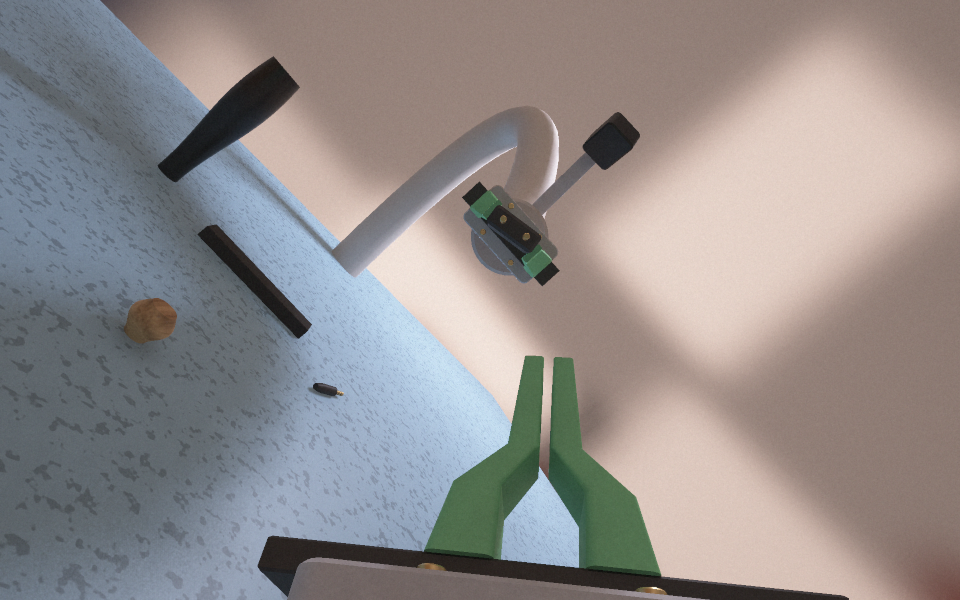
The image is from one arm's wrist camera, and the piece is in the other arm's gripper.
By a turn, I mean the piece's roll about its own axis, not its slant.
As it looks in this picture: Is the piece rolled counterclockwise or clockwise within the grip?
Counterclockwise
